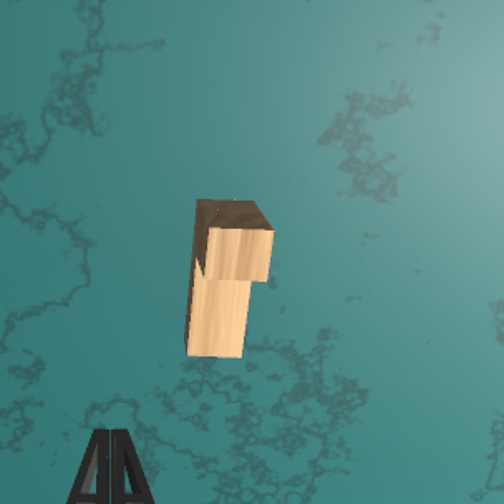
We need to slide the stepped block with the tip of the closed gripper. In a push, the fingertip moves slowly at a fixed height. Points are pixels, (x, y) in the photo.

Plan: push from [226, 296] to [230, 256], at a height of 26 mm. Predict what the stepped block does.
It slides along with almost no turn.
